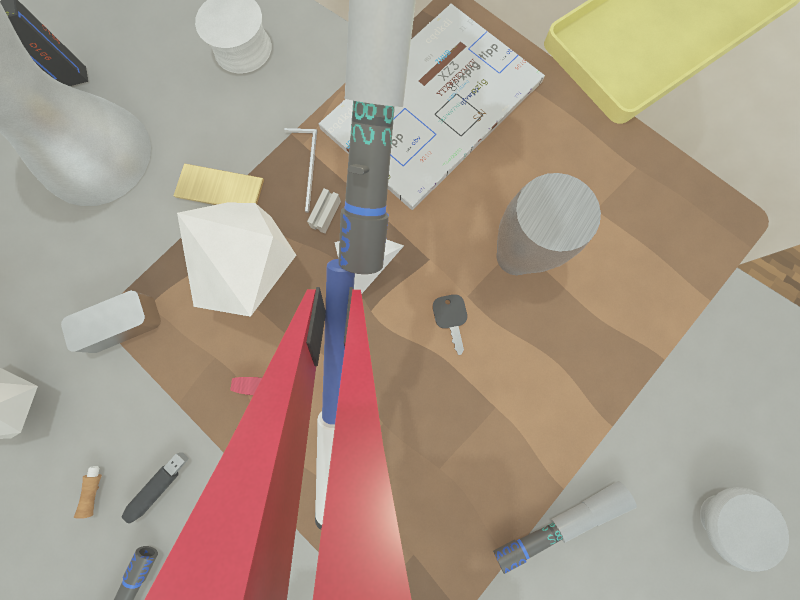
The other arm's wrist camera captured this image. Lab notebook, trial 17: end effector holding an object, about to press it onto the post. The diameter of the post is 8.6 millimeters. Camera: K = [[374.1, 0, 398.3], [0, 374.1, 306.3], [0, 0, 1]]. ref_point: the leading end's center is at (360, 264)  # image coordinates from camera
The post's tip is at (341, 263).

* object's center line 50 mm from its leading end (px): (376, 70)
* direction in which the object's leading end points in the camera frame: [-0.13, 0.86, 0.50]

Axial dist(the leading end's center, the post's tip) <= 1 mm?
yes
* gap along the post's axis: 0.2 mm
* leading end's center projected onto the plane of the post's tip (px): (360, 265)
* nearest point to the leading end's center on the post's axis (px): (341, 263)
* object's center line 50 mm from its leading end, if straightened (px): (376, 70)

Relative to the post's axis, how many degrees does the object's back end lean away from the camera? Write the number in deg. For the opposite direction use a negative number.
0

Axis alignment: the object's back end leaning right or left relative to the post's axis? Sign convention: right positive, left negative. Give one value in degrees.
0
